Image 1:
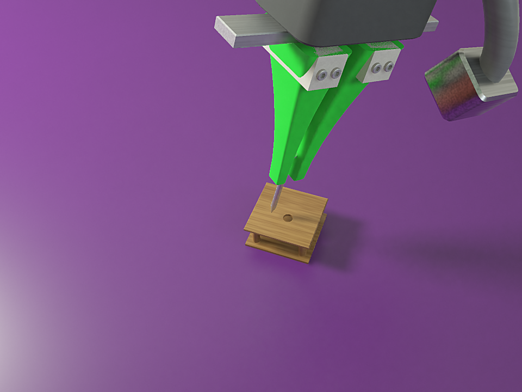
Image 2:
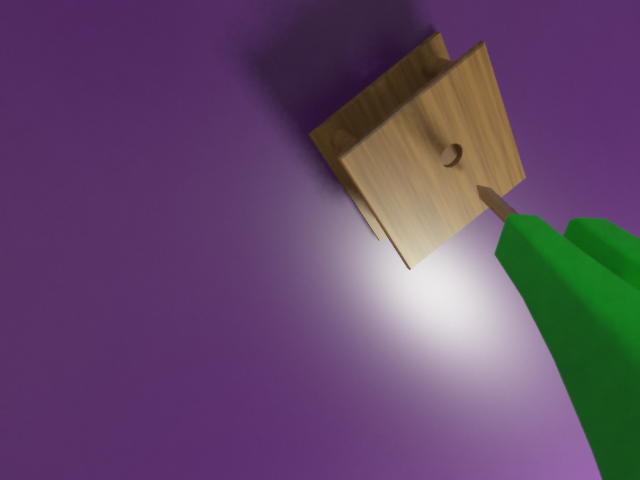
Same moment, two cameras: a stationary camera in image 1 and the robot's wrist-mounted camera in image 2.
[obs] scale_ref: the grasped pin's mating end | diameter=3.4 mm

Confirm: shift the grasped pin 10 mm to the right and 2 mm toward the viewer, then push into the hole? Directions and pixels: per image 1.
No. Tilt the grasped pin's rear end 14.4 degrees to the left and 8.9 degrees toward the viewer, pivoting on its leading end. Then make that move, and slide it straight in.
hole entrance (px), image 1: (287,218)
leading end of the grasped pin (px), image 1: (271,212)
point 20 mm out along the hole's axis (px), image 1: (288,197)
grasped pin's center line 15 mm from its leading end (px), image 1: (277,194)
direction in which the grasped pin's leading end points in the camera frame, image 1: [-0.22, 0.73, 0.65]
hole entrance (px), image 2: (451,155)
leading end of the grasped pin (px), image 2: (477,185)
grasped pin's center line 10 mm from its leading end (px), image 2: (495,202)
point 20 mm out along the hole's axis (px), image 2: (513,188)
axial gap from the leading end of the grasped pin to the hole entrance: 3 mm
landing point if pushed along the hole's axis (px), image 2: (469,181)
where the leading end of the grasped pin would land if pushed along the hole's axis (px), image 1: (271,215)

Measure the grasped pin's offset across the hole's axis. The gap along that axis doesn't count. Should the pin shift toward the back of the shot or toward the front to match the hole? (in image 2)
Toward the front

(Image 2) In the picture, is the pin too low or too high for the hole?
It's too low in the picture.

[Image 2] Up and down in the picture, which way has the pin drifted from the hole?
Down

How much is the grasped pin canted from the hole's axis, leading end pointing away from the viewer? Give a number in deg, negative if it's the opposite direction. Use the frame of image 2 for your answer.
15.4

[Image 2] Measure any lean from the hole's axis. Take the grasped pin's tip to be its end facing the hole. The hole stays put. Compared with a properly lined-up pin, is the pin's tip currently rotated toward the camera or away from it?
The tip is rotated 15.4° away from the camera.
